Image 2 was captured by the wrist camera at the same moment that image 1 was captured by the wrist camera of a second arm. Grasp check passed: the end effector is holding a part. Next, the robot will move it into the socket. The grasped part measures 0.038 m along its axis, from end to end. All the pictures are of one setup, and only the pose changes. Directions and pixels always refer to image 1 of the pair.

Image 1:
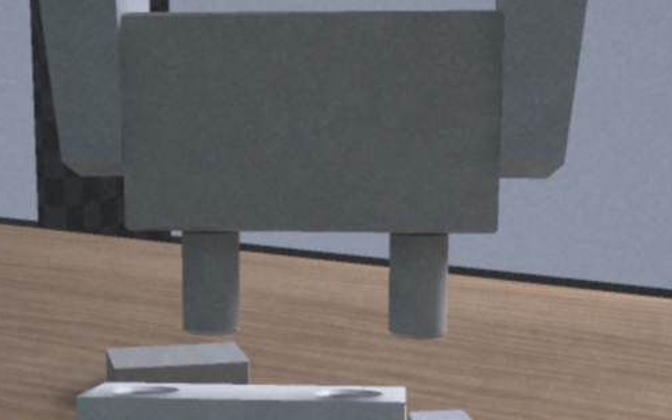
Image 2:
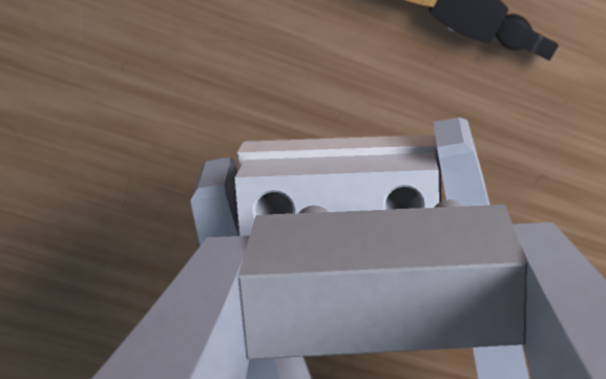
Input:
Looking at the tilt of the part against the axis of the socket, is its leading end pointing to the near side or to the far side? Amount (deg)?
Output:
4.1 degrees to the far side
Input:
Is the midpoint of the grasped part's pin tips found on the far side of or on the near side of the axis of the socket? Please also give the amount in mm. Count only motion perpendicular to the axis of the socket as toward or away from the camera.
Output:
1 mm to the near side
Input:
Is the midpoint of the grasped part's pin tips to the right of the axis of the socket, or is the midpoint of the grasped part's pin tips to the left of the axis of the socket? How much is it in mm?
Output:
8 mm right
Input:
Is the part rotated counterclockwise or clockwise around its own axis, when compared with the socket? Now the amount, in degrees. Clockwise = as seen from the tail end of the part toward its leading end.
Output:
0.0 degrees
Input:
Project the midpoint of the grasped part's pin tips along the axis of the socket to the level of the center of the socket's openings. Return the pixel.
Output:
[313, 393]

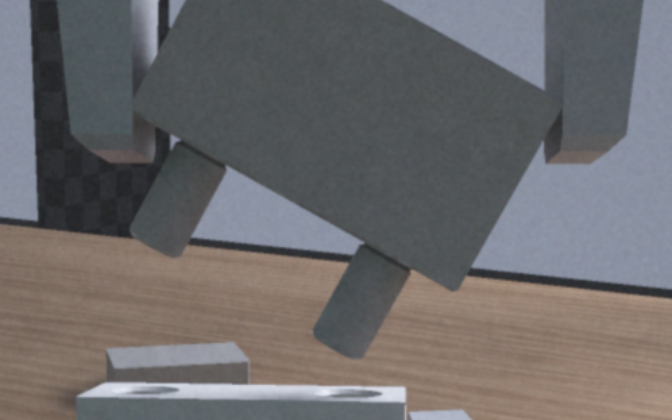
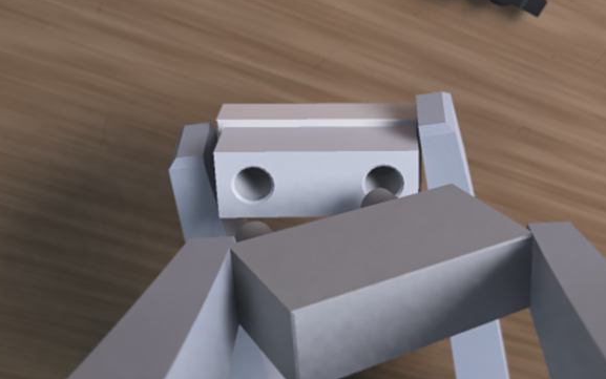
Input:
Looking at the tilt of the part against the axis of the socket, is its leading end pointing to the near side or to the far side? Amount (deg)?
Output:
3.6 degrees to the far side
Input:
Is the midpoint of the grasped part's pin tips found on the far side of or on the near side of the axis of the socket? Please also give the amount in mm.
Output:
2 mm to the near side
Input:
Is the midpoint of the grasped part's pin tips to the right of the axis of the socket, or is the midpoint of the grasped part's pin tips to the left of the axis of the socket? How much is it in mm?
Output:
0 mm
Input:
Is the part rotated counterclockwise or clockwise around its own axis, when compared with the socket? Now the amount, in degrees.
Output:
1.9 degrees counterclockwise
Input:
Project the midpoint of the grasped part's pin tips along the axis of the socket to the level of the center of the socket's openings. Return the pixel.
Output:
[244, 394]

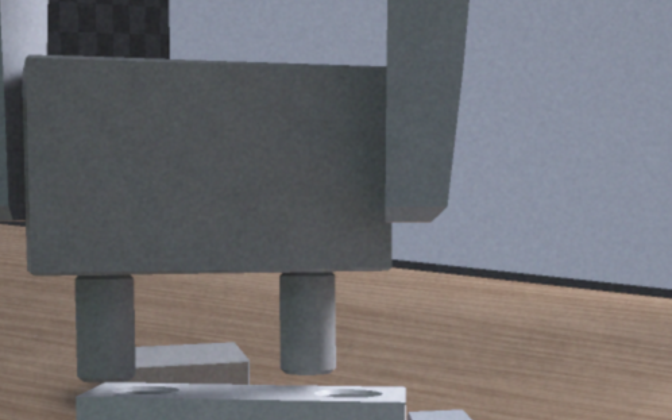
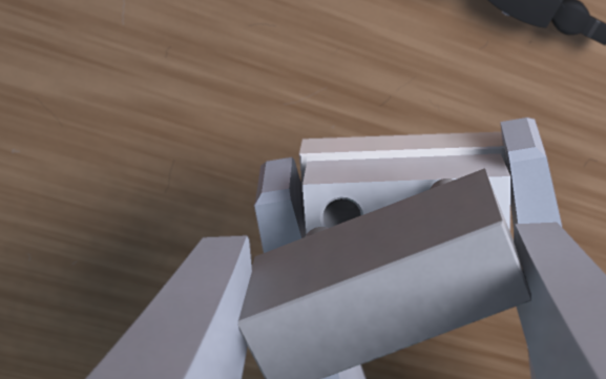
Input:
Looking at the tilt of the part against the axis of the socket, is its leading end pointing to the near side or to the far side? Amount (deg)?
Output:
0.2 degrees to the near side
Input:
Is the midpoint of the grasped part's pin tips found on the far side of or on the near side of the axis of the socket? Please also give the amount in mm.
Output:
1 mm to the far side
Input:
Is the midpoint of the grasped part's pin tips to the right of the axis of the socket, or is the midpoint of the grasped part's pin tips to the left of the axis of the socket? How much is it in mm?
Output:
5 mm left
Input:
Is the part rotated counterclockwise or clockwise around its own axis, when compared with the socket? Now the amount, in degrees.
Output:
20.2 degrees counterclockwise
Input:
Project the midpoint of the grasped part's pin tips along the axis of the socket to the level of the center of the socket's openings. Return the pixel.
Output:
[209, 391]

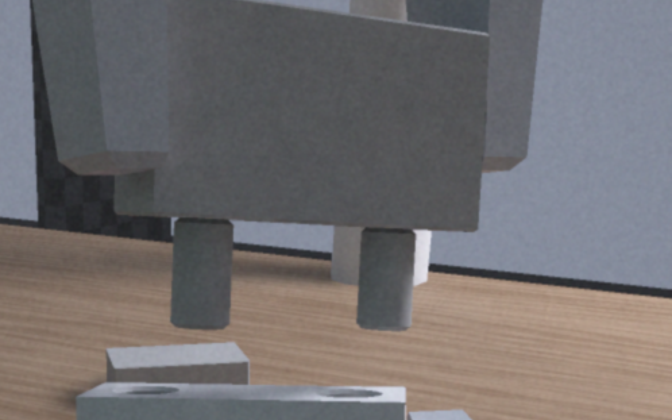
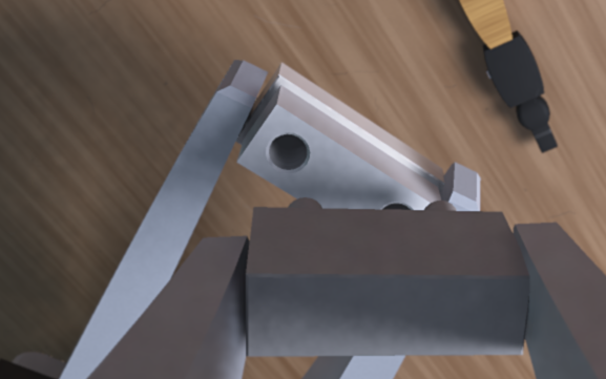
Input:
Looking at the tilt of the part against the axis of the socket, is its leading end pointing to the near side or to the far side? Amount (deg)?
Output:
0.3 degrees to the far side
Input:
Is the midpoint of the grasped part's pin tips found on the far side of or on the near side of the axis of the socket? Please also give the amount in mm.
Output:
0 mm
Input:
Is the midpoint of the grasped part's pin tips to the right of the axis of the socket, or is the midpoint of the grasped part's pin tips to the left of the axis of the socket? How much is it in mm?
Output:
6 mm right
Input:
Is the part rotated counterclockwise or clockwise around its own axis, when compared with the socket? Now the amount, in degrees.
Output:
31.8 degrees counterclockwise
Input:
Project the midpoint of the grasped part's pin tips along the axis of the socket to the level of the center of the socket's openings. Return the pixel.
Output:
[294, 391]

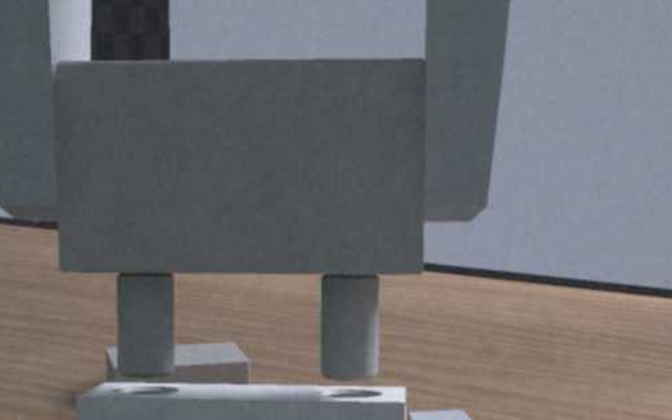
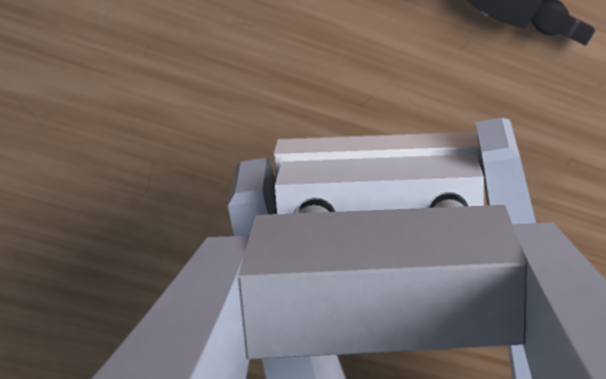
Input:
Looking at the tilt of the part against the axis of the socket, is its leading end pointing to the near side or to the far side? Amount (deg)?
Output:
0.0 degrees
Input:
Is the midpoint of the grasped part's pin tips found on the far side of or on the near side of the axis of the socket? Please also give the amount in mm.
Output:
0 mm
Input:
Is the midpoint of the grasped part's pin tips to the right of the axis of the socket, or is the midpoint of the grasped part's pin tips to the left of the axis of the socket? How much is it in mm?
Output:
0 mm
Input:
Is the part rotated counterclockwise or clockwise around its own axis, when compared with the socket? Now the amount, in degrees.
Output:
0.0 degrees
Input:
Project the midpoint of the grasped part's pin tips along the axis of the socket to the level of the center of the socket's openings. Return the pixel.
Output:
[246, 391]
